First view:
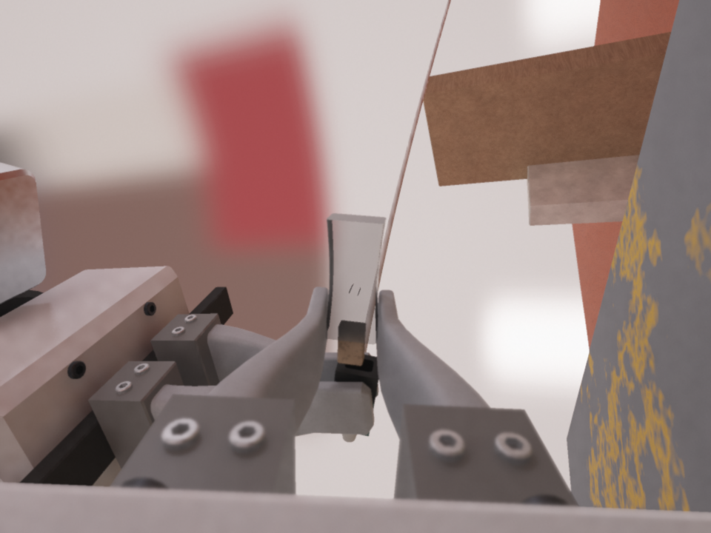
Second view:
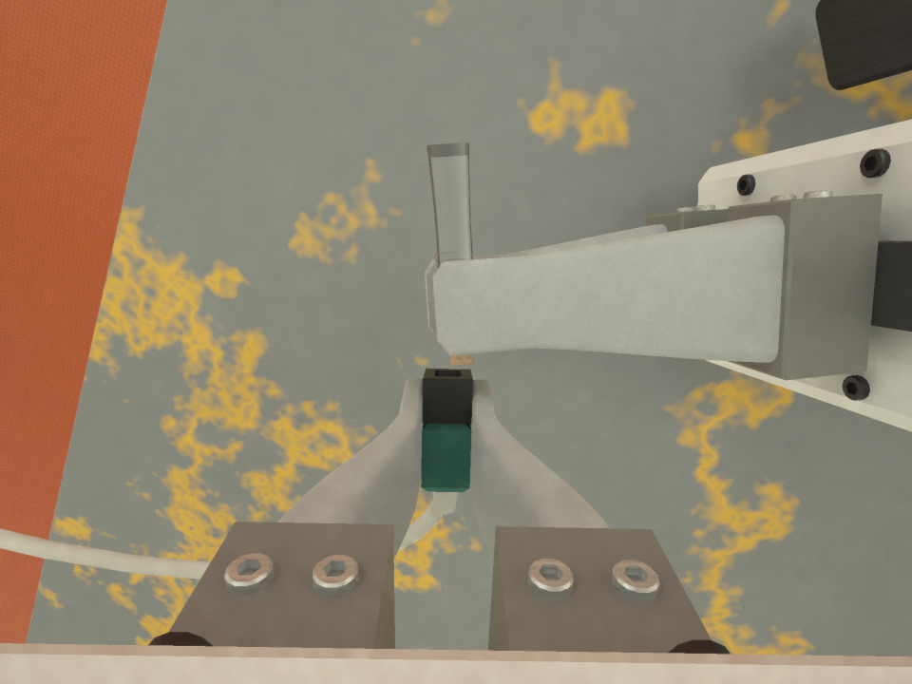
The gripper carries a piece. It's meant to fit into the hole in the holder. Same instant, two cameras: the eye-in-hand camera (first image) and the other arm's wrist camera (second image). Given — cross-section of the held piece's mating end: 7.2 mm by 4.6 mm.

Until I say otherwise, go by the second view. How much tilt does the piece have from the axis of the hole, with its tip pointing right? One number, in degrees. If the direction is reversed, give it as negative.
5
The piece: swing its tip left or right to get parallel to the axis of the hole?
left
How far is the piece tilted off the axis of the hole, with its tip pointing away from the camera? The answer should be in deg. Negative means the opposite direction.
5
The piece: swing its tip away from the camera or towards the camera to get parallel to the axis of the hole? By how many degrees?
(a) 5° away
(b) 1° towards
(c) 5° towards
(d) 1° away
c
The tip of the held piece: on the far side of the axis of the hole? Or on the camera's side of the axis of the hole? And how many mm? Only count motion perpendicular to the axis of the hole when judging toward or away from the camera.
camera's side, 2.4 mm
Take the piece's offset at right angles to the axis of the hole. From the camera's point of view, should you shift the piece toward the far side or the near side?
The far side
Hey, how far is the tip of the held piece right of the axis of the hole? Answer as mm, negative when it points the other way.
2.8
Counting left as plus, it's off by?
-2.8 mm
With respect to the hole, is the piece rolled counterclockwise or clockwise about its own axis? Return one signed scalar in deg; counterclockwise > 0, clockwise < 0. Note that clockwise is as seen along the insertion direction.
-1
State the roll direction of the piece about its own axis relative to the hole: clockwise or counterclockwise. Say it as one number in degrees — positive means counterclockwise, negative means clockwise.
-1
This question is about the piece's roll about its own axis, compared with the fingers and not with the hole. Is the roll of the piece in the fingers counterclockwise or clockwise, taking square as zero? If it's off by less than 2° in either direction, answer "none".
clockwise
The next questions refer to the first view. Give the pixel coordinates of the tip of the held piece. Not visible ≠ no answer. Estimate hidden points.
(350, 360)
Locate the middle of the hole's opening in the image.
(359, 364)
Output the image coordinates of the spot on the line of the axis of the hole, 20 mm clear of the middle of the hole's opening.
(367, 305)
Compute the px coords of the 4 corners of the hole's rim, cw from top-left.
(347, 355), (374, 360), (372, 372), (344, 367)
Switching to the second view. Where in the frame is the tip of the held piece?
(462, 360)
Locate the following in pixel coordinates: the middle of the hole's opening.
(448, 373)
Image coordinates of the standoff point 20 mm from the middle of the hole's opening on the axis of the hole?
(450, 277)
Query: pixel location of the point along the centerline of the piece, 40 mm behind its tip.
(449, 157)
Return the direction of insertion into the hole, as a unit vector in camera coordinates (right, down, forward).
[-0.02, 0.99, 0.11]
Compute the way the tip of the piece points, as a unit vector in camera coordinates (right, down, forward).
[0.06, 0.98, 0.19]
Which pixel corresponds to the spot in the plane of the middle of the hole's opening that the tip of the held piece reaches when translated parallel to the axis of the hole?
(461, 375)
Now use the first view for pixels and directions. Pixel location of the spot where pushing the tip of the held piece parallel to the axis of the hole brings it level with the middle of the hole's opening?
(349, 368)
